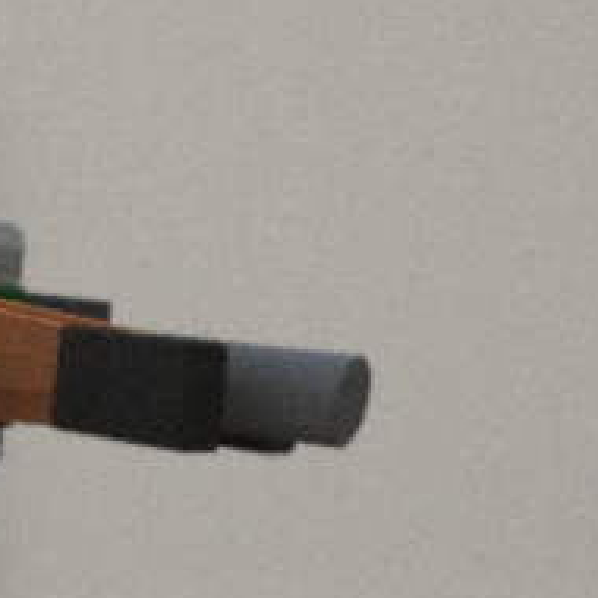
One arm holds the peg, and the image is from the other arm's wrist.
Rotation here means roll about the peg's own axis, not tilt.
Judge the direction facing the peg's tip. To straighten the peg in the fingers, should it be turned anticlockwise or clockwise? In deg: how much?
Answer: anticlockwise, 25°
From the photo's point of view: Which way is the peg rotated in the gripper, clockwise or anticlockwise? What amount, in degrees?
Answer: clockwise, 25°
